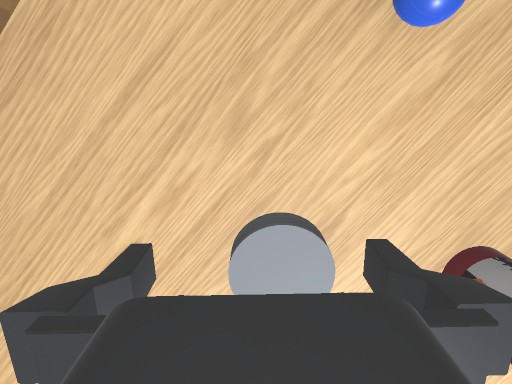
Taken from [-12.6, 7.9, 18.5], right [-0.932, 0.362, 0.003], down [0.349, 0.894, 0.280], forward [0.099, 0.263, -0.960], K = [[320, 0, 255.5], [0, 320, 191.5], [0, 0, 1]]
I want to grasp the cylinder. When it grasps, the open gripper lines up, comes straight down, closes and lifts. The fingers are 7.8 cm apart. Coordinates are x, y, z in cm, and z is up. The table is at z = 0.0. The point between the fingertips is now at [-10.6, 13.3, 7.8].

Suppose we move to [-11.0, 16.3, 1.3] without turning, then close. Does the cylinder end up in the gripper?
Yes

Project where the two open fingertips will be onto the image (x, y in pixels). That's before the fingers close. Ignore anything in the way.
[214, 247] and [347, 245]

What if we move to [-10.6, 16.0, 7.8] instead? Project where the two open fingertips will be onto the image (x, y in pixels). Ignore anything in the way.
[184, 317] and [382, 314]

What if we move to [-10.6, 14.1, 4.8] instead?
[181, 243] and [347, 240]

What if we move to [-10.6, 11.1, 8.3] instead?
[120, 213] and [350, 208]

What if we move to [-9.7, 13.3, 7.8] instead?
[132, 269] and [341, 265]
